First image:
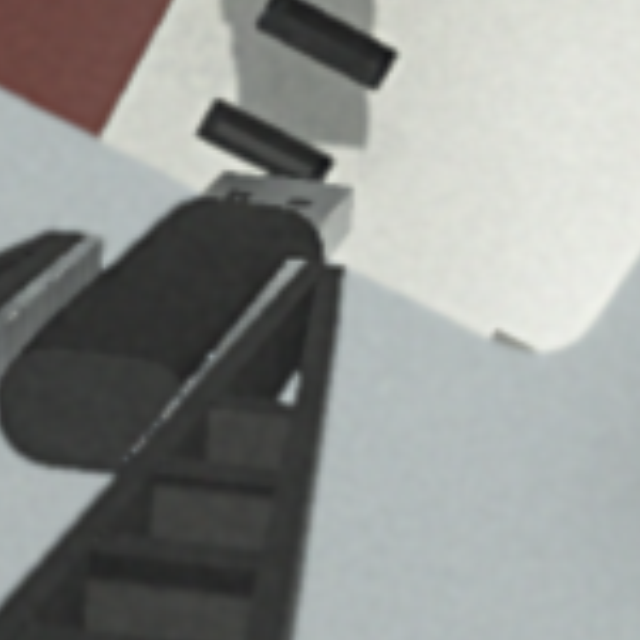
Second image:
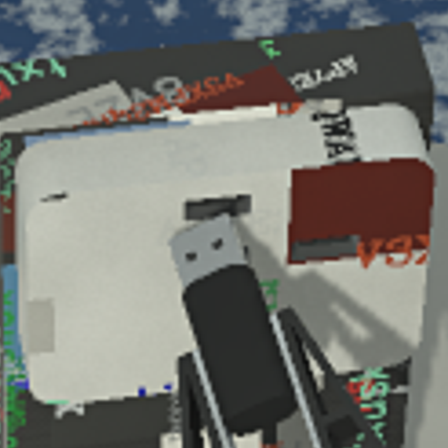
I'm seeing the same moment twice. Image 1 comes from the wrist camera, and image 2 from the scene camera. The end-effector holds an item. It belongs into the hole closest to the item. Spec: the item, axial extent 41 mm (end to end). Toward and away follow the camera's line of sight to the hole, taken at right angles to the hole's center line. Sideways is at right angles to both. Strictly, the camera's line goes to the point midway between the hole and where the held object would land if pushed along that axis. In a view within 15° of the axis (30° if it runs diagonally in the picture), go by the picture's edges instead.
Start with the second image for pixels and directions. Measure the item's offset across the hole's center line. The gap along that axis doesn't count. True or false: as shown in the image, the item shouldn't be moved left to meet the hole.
True
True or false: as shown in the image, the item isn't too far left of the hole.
False
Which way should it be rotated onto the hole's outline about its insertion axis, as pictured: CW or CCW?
CW
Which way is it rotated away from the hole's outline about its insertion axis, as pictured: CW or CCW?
CCW
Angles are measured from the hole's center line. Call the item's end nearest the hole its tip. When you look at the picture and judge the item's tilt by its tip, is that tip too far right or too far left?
The tip is too far left.
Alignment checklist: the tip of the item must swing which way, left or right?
right
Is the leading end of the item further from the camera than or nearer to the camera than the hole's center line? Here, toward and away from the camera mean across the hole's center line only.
nearer
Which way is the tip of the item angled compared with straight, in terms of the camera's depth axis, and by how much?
Toward the camera, 11.0°
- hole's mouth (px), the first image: x=265, y=147
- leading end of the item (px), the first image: x=287, y=200
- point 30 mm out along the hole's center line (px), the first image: x=141, y=343
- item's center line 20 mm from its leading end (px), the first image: x=208, y=288
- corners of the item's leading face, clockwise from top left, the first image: x=223, y=168, x=355, y=185, x=351, y=232, x=220, y=215
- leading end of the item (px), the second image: x=200, y=231
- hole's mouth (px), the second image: x=217, y=207
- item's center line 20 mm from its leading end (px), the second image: x=230, y=319
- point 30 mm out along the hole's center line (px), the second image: x=248, y=323
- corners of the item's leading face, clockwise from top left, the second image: x=166, y=239, x=226, y=211, x=234, y=223, x=175, y=250
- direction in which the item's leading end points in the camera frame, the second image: [-0.27, -0.79, 0.54]
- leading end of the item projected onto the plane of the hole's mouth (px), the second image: x=195, y=210
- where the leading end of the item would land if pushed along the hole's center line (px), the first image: x=306, y=168
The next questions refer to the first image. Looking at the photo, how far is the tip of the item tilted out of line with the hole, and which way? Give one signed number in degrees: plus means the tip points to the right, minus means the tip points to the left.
5.8°
